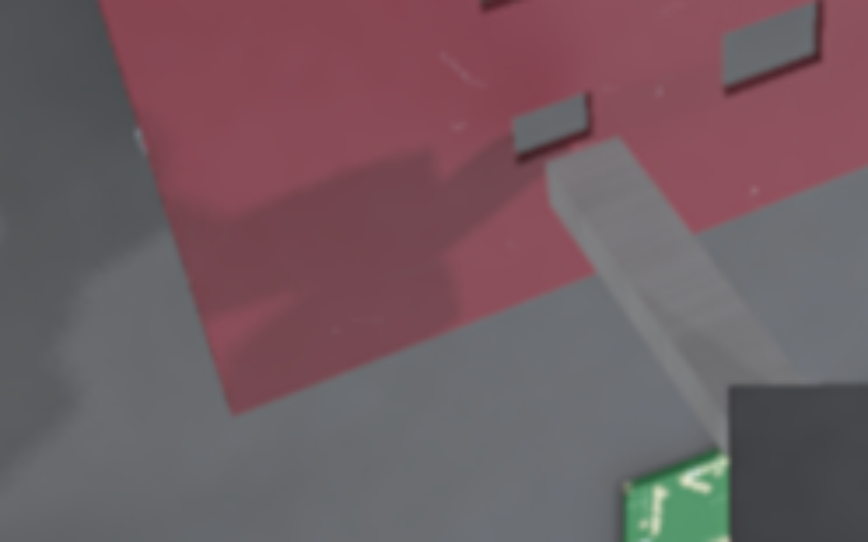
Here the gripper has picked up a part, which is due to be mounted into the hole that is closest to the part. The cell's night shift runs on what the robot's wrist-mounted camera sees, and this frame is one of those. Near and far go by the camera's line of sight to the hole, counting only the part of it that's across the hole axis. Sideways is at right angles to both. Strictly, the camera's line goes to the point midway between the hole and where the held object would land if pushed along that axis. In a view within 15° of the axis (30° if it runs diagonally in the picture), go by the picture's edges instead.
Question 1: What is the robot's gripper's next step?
It's lined up and straight, so guide it straight in.
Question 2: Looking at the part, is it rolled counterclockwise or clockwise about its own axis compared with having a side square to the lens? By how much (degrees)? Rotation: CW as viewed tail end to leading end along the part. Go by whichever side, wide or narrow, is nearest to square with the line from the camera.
Clockwise, 22°
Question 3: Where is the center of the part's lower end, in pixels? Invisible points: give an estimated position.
(583, 170)
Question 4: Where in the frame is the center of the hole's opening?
(554, 128)
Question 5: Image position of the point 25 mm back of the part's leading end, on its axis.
(718, 355)
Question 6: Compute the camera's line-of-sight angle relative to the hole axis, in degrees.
46°
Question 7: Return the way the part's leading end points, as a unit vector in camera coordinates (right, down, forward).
[-0.48, -0.64, 0.60]
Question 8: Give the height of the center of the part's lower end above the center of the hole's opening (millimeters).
6.2 mm
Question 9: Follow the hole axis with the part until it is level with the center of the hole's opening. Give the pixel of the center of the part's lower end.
(553, 129)
